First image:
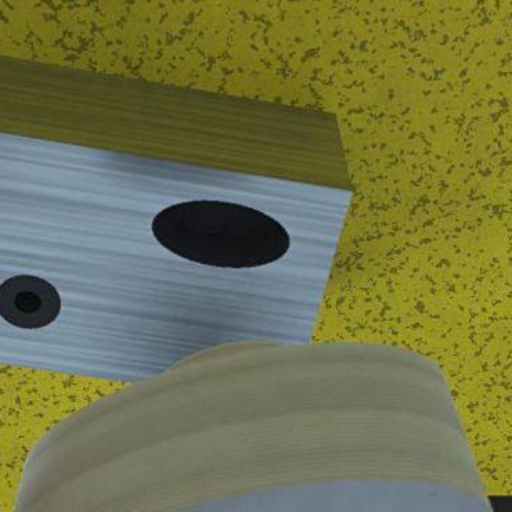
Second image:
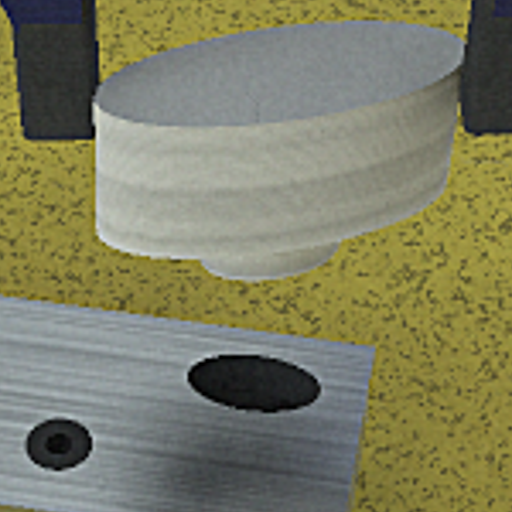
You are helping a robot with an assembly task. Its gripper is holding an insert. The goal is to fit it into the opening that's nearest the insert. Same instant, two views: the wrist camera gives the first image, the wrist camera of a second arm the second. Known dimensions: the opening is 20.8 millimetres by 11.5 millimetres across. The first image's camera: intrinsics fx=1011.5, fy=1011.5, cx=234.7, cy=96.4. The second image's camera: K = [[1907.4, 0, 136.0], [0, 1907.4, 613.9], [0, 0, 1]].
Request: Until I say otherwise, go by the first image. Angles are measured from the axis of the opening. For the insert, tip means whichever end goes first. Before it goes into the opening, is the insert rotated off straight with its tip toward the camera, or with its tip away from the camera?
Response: It's rotated with its tip away from the camera.
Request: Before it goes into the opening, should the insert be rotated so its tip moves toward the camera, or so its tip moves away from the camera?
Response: It should be rotated so its tip moves toward the camera.
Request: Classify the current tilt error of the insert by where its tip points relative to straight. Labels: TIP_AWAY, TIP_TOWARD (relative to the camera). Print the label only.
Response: TIP_AWAY
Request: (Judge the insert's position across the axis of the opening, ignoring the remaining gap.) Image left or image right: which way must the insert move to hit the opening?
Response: Image left
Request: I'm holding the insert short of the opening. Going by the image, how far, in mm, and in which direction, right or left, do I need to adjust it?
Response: 1 mm, left
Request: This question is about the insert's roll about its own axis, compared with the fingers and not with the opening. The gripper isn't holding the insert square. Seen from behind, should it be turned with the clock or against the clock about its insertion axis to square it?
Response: It should be turned with the clock.
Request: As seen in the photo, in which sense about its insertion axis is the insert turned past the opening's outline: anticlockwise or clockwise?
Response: anticlockwise
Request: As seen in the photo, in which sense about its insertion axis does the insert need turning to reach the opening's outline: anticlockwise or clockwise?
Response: clockwise
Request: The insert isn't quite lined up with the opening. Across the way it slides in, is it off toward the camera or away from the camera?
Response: away
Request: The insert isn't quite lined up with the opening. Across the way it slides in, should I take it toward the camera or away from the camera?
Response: toward
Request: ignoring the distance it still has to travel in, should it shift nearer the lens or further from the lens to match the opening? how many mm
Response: nearer the lens, 2 mm
